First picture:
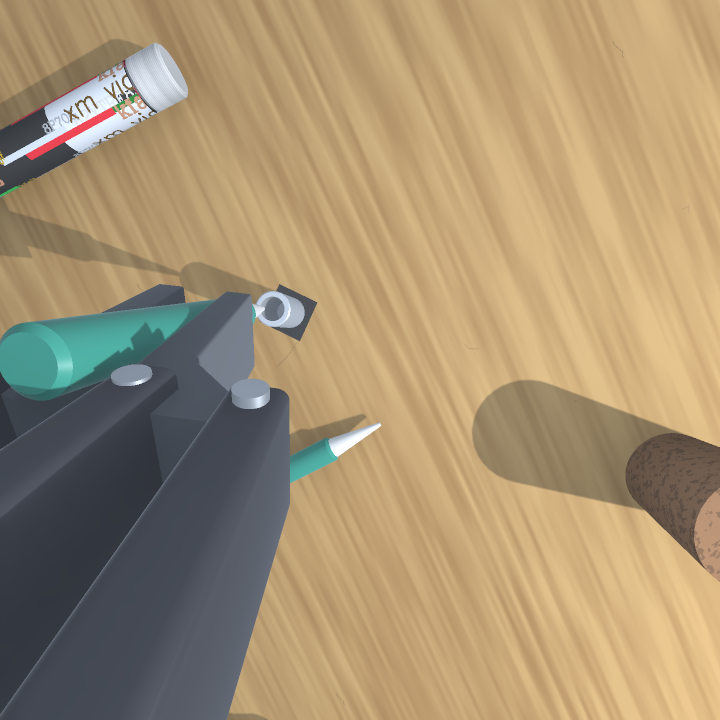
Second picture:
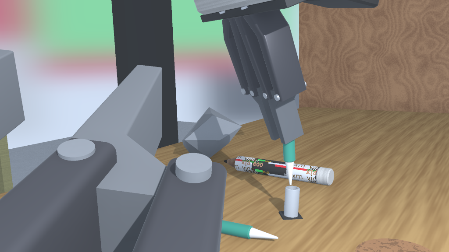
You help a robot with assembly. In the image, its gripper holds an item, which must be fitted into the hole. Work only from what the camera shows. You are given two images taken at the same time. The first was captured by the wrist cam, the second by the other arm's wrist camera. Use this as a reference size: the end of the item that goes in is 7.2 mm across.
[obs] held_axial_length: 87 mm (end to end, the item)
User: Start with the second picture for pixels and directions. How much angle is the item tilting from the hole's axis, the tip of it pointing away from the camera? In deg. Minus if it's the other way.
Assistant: 5

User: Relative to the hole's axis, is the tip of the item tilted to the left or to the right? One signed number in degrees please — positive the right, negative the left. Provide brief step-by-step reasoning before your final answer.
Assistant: Tip at (290, 184)
30 mm back along its center line: (289, 148)
If it were straight, that would be at (293, 147)
The difference has a component of 4.0 px to the left
At about 1.3 px/mm, that's 4.0 / 1.3 = 3.1 mm
Its back end leans asin(3.1 / 30) = 6° that way, so its tip points to the right
Answer: 6

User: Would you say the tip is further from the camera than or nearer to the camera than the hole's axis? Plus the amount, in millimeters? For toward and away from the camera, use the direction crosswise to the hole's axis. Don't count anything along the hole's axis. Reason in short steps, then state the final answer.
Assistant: The second picture: tip at (290, 184), hole at (292, 187)
The first picture: tip at (262, 308), hole at (272, 308)
Let g be the gap along the axis, d the offset away from the second picture's camera, and s the offset to the right in the second picture
s ≈ -1.8 mm
In the second picture it looks 2.1 mm out along the axis: 0.96 g + 0.29 d = 2.1
In the first picture it looks 3.0 mm out along the axis: 0.28 g + 0.84 d - 0.47 s = 3.0
Solving: g = 1.6 mm, d = 2.0 mm
Answer: Further, 2.0 mm

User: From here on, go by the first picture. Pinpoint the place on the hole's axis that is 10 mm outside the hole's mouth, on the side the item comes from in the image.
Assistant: (263, 306)

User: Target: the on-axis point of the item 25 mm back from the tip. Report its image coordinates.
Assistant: (232, 315)

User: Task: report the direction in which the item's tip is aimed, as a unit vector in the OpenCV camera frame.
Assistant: [0.08, -0.19, 0.98]

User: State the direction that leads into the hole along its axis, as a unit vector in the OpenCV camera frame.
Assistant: [0.07, -0.06, 1.00]

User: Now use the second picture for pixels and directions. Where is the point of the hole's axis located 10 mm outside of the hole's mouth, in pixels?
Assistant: (293, 175)

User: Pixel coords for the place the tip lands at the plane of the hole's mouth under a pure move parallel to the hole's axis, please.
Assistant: (290, 186)

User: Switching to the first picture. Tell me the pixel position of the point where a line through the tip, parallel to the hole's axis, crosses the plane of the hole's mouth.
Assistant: (264, 308)
